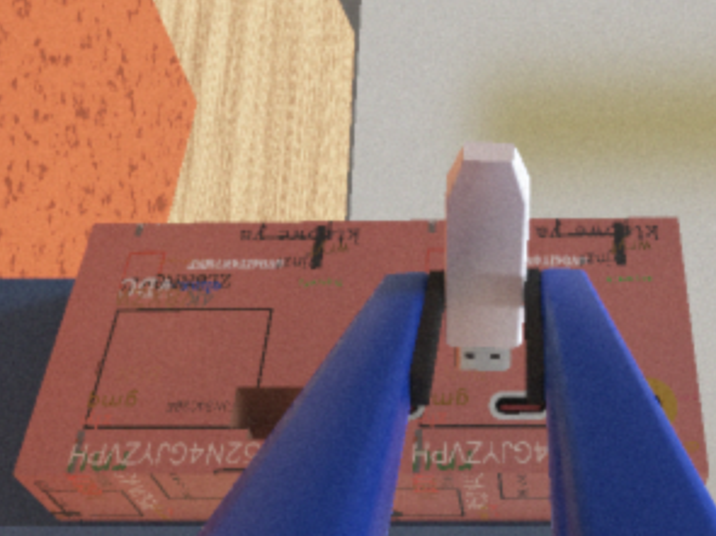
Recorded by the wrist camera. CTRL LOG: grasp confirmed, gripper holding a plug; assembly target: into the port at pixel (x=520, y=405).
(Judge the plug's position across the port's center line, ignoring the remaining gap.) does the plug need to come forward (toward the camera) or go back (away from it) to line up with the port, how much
back, 7 mm
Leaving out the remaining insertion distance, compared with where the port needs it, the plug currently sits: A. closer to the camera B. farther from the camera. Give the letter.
A
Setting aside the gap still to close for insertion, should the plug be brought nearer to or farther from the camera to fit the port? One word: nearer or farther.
farther
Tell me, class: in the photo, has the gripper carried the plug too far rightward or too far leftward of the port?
It has carried it too far leftward.
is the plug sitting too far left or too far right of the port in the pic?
too far left
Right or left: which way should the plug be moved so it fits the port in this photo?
right
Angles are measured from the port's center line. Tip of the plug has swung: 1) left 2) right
1
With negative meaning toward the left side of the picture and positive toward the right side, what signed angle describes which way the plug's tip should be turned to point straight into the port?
+5.1°
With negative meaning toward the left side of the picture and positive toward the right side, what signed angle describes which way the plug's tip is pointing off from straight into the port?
-5.1°
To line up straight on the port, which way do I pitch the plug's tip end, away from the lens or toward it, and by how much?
Away from the lens, 15.2°
